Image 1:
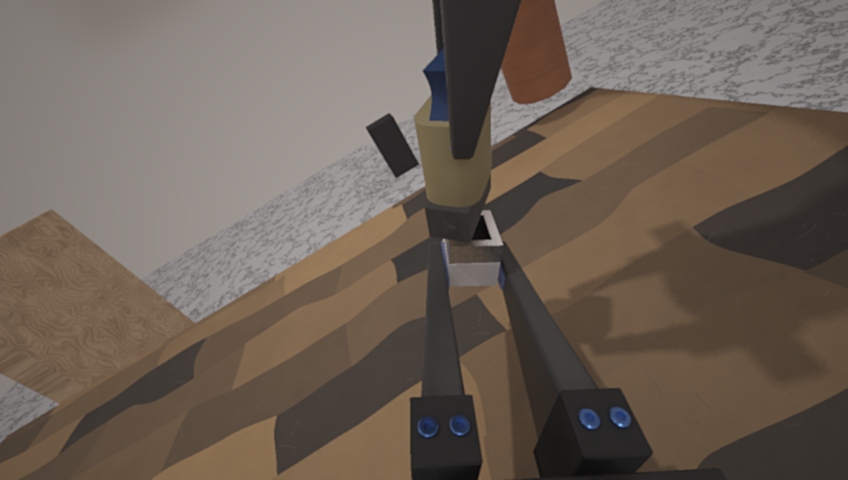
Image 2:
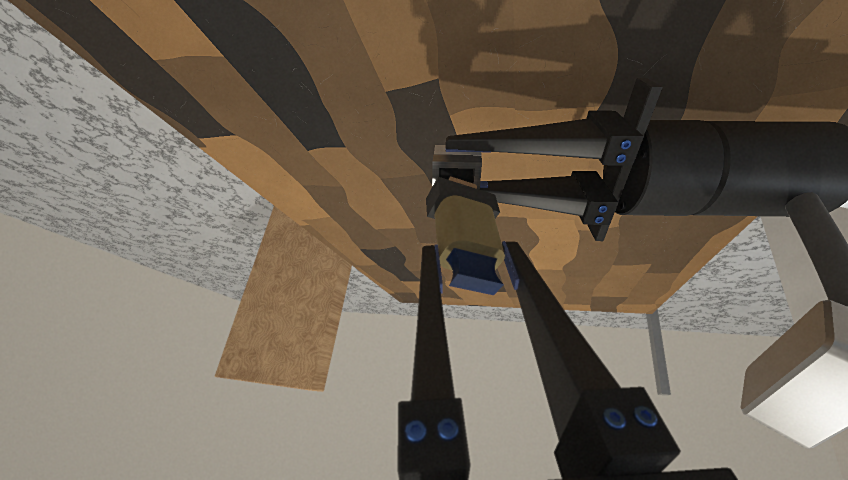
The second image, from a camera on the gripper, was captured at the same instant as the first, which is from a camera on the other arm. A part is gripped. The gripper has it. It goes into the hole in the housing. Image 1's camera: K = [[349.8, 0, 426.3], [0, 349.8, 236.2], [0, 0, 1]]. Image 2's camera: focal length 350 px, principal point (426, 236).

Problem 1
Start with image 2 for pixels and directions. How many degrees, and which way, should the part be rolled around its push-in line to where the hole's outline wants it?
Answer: 23.6° counterclockwise.
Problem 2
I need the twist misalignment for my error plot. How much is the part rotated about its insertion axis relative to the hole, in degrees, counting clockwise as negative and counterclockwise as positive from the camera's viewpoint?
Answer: -23.6°
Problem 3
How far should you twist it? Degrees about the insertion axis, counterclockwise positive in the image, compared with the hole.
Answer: +23.6
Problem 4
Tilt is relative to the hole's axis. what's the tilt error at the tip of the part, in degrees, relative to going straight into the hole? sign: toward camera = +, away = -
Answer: +8.2°
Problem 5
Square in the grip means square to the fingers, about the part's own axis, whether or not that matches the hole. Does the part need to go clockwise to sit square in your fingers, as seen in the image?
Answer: No
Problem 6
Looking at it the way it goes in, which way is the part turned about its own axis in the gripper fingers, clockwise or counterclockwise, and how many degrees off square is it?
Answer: 23.2° clockwise
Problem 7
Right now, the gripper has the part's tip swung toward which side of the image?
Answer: Left
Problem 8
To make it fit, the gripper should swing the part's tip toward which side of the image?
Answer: Right
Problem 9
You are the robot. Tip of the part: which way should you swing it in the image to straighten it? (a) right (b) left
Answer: a
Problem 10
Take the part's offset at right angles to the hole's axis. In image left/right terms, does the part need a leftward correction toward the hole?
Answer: Yes
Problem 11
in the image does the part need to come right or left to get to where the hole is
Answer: left
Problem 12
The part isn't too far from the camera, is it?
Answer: Yes, it is.
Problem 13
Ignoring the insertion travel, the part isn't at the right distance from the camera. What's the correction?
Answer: Bring it closer to the camera.
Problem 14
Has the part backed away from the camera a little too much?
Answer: Yes
